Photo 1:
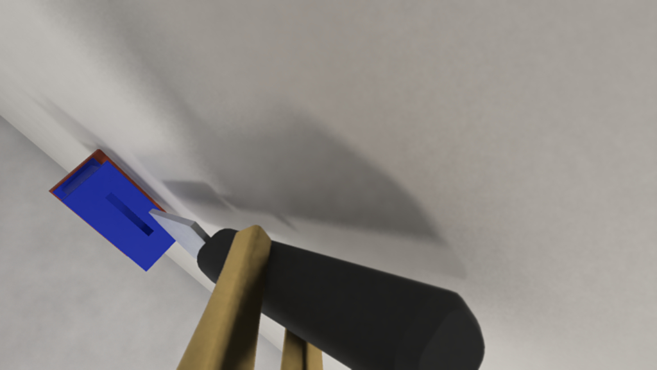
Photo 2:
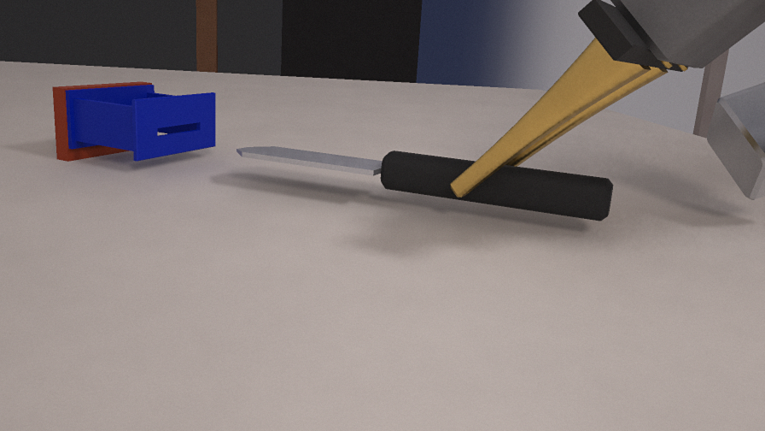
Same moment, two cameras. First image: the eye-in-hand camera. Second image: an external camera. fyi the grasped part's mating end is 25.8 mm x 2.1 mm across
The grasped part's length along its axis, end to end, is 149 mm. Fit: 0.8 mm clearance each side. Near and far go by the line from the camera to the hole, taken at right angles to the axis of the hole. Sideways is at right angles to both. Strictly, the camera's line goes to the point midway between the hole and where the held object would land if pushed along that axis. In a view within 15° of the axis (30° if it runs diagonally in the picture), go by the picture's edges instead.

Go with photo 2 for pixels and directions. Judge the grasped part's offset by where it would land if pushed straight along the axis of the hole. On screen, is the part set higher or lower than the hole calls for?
lower
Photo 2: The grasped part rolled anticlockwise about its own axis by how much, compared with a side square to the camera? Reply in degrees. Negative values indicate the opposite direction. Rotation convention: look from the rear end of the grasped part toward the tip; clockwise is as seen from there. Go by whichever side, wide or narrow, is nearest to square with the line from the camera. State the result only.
+9
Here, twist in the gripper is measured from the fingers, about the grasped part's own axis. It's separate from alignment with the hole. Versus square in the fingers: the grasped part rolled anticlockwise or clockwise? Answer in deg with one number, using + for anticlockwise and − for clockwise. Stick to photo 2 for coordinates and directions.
0
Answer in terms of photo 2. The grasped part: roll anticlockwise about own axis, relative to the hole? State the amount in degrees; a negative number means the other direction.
-3
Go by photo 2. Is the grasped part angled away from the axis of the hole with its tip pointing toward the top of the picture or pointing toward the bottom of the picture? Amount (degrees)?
1° down
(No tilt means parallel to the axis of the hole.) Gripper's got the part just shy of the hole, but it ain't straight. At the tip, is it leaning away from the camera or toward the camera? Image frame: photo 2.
Toward
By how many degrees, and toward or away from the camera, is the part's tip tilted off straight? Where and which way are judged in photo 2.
5 degrees, toward the camera.
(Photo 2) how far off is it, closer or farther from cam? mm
closer, 4.8 mm
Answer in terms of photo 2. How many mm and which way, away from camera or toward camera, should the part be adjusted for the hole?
4.8 mm away from the camera.
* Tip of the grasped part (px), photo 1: [168, 231]
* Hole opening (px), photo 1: [130, 214]
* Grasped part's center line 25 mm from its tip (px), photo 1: [185, 238]
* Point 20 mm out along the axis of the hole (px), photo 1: [141, 221]
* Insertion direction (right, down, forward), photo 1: [-0.60, -0.08, 0.80]
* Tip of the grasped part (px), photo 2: [242, 149]
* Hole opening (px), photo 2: [179, 129]
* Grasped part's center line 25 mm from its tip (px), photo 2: [295, 156]
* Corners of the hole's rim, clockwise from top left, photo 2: [157, 128], [200, 122], [200, 130], [157, 136]
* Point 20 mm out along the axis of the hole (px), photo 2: [214, 134]
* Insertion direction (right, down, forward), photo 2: [-0.89, -0.17, 0.42]
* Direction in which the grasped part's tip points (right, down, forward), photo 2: [-0.93, -0.15, 0.34]
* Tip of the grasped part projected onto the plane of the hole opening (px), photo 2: [170, 137]
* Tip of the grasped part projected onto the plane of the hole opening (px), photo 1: [143, 218]
